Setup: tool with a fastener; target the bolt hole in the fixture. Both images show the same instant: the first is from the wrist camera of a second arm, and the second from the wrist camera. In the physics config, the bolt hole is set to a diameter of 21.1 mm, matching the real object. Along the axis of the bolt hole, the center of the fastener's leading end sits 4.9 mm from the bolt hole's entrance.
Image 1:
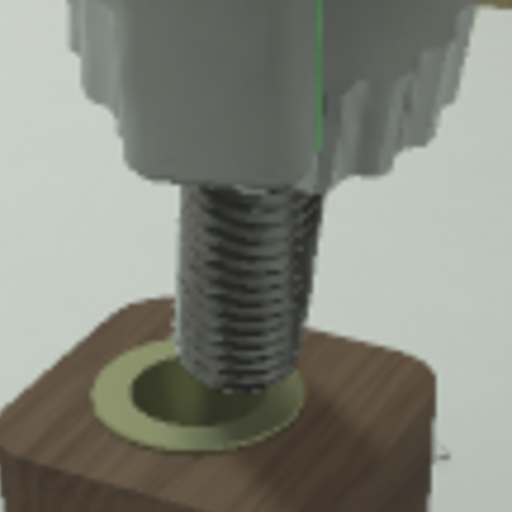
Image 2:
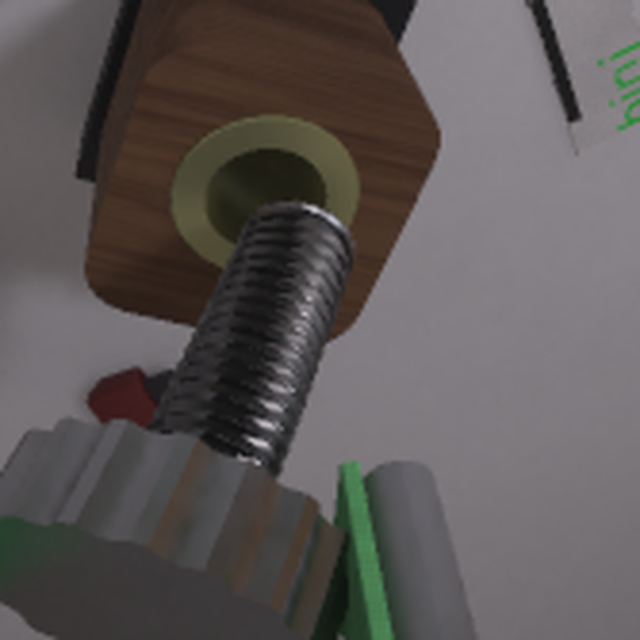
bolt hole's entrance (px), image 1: (198, 389)
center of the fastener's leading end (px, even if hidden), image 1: (238, 345)
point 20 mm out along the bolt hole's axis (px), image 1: (193, 269)
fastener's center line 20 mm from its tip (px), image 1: (246, 256)
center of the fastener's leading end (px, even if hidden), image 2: (300, 240)
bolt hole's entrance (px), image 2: (265, 200)
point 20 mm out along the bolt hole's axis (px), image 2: (276, 271)
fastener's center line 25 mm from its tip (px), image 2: (257, 348)
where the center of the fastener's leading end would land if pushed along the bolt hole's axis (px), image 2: (297, 224)
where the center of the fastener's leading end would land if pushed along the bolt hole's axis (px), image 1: (238, 373)
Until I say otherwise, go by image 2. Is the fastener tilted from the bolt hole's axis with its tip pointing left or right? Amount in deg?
right, 22°
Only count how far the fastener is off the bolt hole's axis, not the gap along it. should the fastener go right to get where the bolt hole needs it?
no
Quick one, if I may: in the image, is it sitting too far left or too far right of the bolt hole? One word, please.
right
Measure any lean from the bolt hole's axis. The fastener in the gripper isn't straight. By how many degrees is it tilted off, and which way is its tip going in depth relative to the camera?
5°, tip toward the camera
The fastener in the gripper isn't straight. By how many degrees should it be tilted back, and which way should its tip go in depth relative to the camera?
5°, tip away from the camera
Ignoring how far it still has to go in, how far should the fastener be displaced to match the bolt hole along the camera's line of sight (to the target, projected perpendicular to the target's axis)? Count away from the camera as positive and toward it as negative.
-6.2 mm
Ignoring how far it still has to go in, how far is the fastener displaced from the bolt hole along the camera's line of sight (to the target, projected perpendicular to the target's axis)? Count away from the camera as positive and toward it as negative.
+6.2 mm
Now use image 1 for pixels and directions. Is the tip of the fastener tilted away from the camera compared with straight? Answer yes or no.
yes
